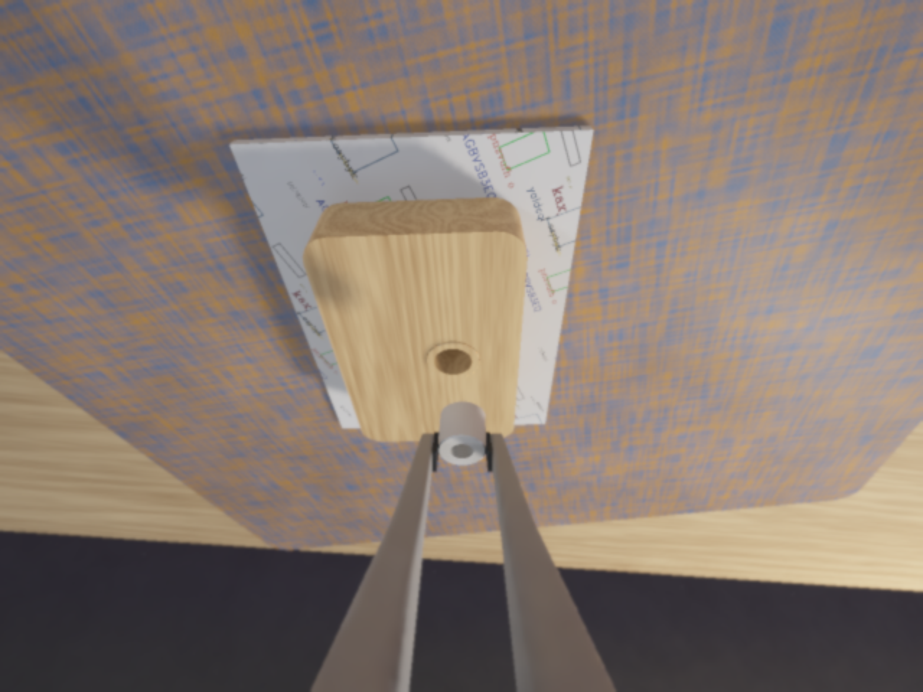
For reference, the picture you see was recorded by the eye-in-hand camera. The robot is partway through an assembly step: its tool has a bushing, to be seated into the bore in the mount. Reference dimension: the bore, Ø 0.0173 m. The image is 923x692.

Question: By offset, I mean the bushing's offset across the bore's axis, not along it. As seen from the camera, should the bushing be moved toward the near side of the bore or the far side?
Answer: far
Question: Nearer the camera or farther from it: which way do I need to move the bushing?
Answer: Farther from it.
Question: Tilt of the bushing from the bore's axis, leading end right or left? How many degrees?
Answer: right, 2°
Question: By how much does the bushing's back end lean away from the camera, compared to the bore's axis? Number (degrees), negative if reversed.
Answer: -5
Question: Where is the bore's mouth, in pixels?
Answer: [453, 362]
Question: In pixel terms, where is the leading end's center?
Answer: [462, 416]
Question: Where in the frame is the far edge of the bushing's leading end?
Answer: [462, 431]
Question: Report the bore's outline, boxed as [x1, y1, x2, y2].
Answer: [433, 348, 471, 374]
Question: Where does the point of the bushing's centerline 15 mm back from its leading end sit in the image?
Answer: [461, 449]
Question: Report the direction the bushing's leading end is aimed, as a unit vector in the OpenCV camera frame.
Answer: [0.03, -0.64, 0.77]
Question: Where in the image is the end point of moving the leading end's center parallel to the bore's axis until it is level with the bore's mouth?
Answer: [462, 347]
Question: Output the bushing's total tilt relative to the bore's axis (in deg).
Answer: 5°
